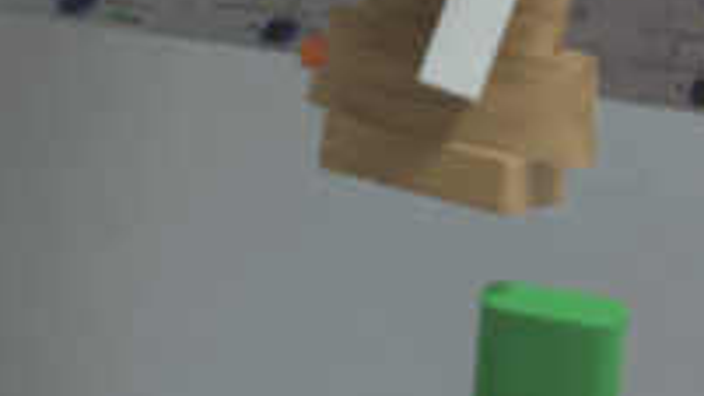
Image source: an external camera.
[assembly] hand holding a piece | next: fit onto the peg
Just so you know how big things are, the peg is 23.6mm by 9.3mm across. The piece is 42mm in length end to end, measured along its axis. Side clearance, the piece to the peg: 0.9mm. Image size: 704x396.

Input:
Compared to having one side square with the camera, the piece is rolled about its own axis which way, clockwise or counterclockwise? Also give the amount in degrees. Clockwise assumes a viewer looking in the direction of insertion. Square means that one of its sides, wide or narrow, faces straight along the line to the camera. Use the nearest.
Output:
Clockwise, 28 degrees
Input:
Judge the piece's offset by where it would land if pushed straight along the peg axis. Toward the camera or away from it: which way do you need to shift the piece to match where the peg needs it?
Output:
Toward
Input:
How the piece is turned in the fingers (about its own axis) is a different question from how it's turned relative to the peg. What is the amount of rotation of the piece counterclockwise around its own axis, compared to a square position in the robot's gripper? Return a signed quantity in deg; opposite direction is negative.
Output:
-29
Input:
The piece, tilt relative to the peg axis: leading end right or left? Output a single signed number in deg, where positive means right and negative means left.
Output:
-3
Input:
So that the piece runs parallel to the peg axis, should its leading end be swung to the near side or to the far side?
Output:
Far side
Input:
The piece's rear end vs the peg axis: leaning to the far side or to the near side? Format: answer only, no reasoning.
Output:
Far side
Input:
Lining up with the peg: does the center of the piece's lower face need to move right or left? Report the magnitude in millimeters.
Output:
Right, 19.7 mm
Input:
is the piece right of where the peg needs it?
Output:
no
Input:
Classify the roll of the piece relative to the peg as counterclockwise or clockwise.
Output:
Clockwise
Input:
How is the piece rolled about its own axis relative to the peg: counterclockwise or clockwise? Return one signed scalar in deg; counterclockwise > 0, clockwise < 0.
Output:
-20
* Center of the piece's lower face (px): [439, 184]
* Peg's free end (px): [554, 303]
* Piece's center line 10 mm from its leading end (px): [447, 123]
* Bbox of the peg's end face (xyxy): [480, 281, 627, 326]
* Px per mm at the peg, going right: 6.4
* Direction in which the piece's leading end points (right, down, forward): [-0.12, 0.98, 0.13]
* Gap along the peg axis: 15.4 mm
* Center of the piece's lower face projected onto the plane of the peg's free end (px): [433, 268]
